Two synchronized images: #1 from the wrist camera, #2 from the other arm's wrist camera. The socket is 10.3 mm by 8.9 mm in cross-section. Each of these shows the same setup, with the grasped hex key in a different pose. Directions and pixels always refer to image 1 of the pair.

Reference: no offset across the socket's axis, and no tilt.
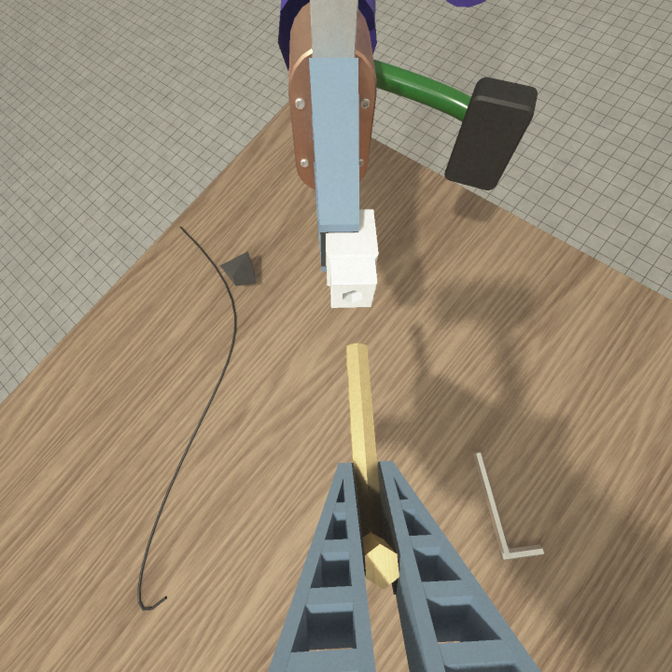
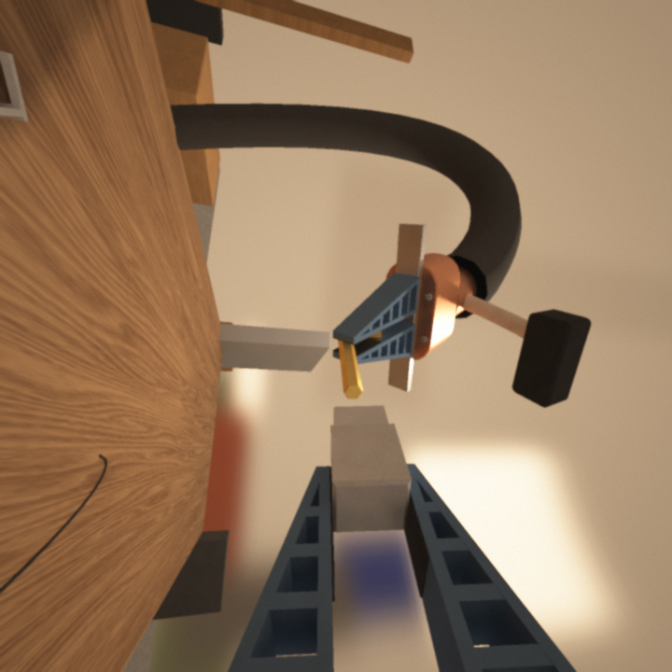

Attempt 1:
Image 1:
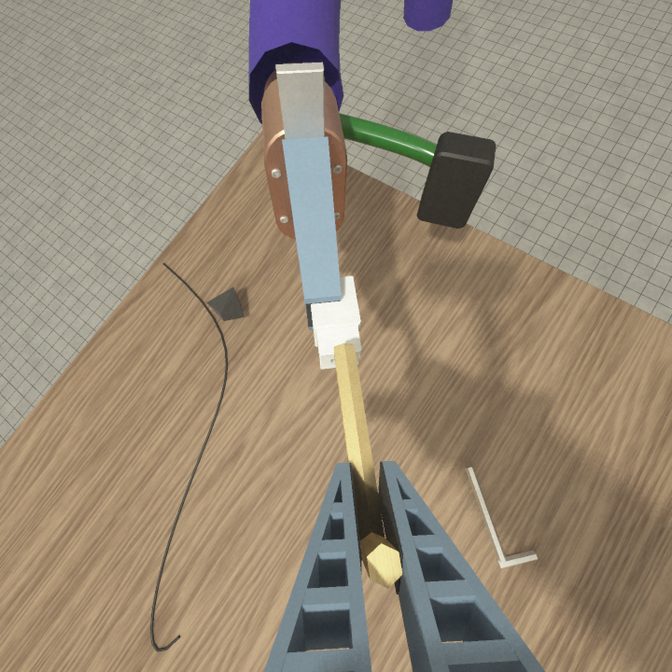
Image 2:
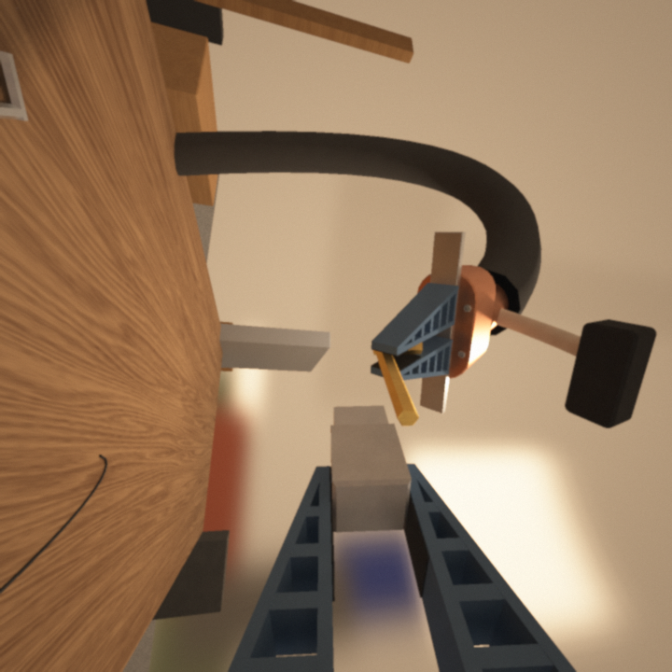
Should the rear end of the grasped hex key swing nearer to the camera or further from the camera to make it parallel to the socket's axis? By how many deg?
0°
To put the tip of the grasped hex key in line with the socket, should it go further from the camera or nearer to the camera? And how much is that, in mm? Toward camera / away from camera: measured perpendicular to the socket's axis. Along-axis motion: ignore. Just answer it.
21.1 mm further
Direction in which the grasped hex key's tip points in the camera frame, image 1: [-0.12, -0.91, 0.40]

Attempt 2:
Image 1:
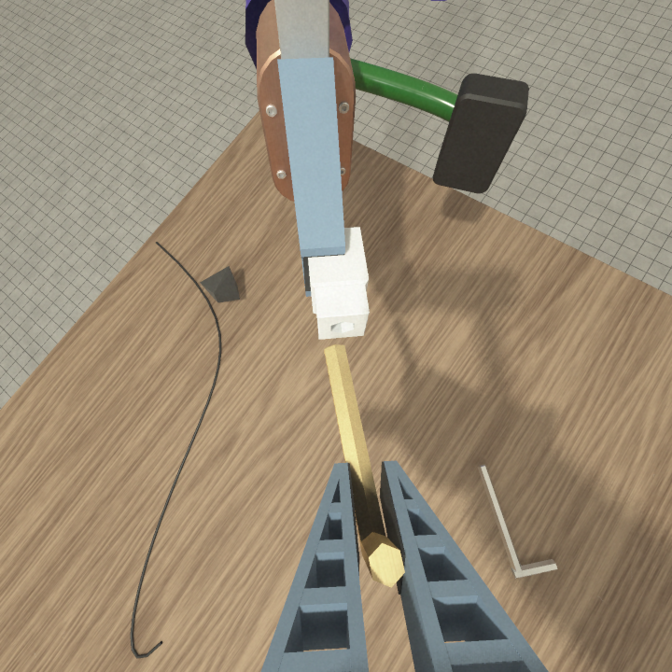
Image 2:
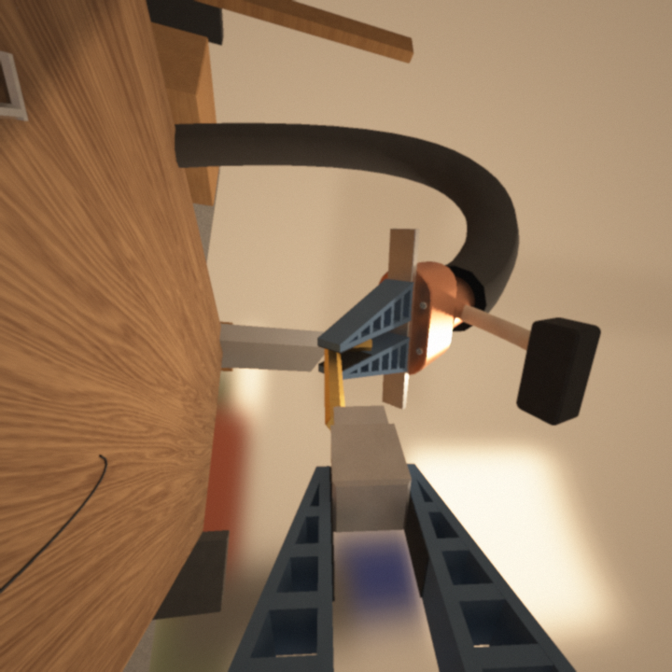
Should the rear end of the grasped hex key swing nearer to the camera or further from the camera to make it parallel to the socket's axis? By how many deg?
0°
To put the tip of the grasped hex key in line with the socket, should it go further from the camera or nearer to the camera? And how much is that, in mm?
8.8 mm nearer
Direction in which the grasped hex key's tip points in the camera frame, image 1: [-0.19, -0.90, 0.39]

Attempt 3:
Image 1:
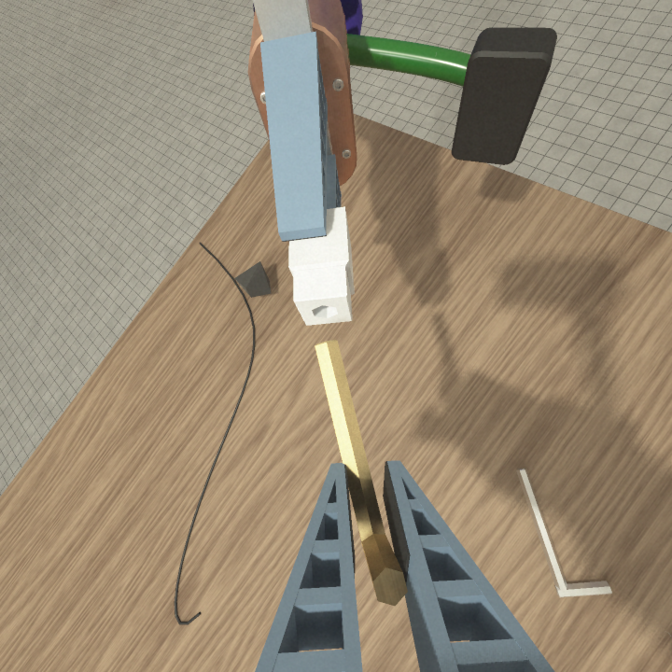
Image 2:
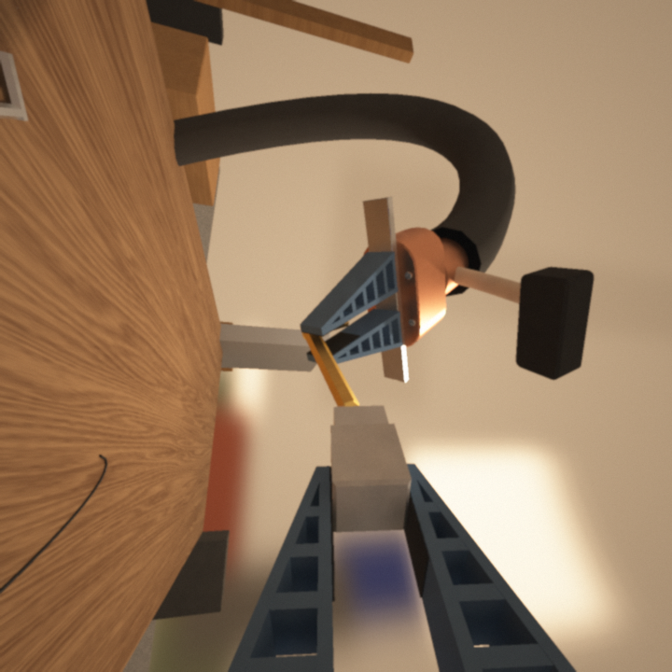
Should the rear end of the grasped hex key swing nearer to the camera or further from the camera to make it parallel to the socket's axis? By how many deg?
16° nearer
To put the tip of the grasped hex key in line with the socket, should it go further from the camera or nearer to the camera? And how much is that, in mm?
2.4 mm nearer
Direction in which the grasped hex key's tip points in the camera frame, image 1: [-0.24, -0.96, 0.13]
